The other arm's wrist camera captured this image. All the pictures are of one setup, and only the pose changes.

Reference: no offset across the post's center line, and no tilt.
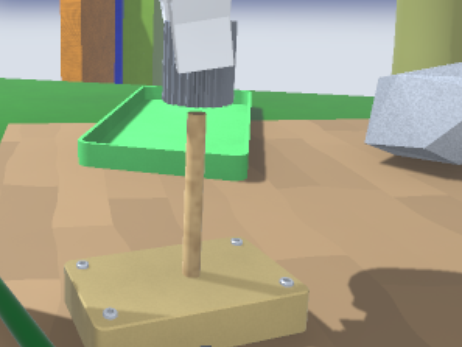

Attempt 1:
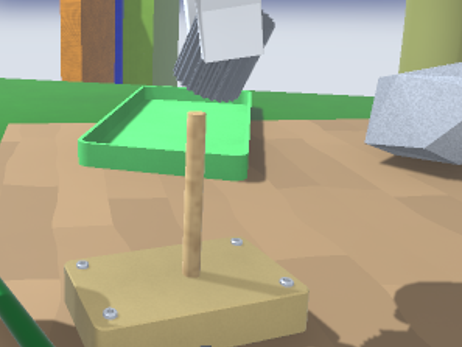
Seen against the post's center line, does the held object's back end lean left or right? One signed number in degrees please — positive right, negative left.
20

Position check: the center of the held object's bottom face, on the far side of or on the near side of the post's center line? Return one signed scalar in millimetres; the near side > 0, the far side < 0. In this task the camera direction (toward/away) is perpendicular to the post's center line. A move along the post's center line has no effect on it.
-1.8
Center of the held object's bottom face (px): (206, 81)
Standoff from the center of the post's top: 9.4 mm
